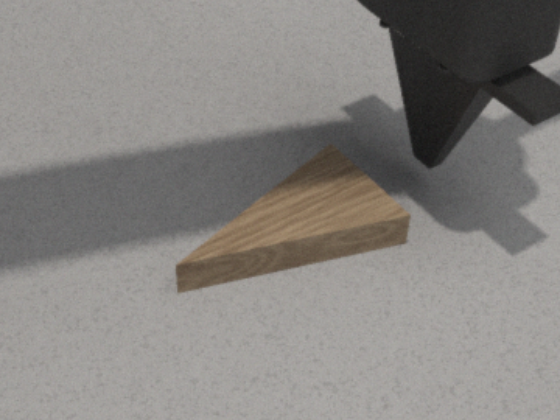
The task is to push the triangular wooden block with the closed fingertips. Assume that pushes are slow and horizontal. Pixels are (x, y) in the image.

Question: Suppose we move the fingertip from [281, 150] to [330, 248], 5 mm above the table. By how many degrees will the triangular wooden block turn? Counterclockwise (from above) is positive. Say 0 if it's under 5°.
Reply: -40
